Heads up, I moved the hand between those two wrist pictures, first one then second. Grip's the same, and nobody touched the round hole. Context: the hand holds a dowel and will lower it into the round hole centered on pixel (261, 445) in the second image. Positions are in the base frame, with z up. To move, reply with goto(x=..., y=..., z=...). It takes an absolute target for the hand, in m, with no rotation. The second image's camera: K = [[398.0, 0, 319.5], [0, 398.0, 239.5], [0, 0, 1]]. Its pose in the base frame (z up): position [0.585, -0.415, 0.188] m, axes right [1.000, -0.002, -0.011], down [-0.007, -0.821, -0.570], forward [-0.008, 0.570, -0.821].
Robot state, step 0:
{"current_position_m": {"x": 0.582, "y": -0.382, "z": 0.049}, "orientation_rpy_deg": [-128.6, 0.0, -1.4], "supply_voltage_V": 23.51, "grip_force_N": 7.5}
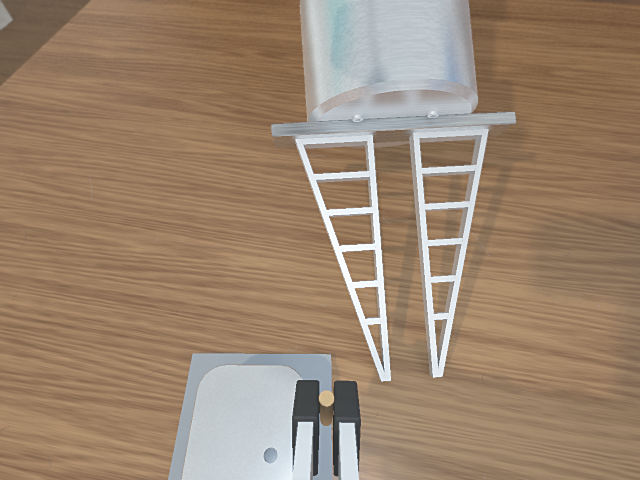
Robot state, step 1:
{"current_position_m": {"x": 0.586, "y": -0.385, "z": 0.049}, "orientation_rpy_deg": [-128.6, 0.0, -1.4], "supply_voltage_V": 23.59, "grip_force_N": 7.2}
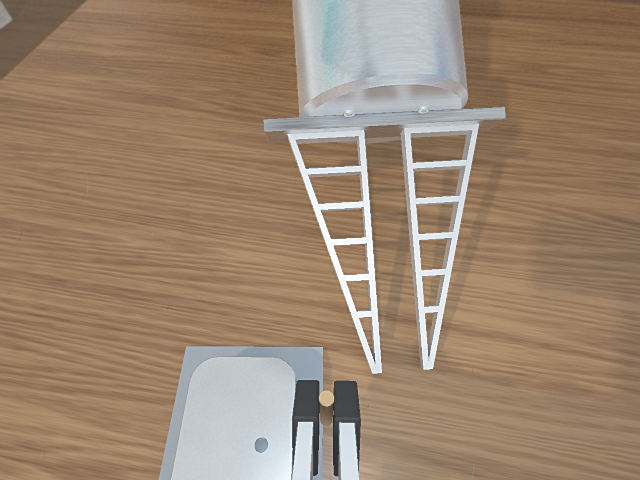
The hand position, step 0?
{"x": 0.582, "y": -0.382, "z": 0.049}
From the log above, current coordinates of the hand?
{"x": 0.586, "y": -0.385, "z": 0.049}
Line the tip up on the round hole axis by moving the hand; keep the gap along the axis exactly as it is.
goto(x=0.562, y=-0.392, z=0.049)
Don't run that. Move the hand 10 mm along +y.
goto(x=0.586, y=-0.375, z=0.049)
